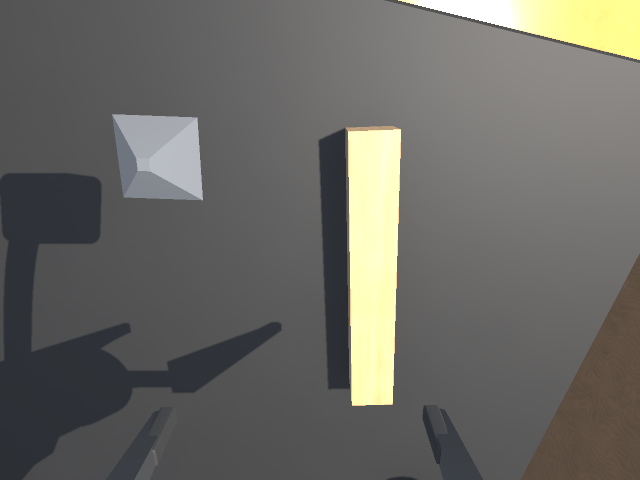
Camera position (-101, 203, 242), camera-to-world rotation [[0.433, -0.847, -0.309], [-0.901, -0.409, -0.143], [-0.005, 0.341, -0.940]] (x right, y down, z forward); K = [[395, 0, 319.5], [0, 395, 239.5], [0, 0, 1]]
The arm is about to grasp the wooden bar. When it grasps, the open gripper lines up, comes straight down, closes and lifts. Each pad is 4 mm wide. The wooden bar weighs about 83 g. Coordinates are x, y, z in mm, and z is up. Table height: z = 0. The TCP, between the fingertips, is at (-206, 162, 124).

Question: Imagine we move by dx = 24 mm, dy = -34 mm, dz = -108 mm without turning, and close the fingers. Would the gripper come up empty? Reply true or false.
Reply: false

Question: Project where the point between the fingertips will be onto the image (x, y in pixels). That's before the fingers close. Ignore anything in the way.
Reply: (374, 275)

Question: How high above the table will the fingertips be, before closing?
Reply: 16 mm

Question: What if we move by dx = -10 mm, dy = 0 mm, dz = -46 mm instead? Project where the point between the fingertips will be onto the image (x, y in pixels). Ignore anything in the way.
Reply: (295, 357)

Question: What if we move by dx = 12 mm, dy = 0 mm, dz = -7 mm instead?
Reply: (312, 376)

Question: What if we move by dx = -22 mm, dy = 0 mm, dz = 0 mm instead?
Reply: (275, 452)

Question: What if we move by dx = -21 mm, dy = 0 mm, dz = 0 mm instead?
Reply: (277, 450)

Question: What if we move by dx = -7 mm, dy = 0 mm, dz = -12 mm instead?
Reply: (294, 401)

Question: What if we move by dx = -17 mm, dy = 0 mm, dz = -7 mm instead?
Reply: (283, 429)

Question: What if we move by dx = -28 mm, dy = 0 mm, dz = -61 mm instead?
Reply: (283, 365)

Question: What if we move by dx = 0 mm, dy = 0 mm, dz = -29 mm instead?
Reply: (302, 364)
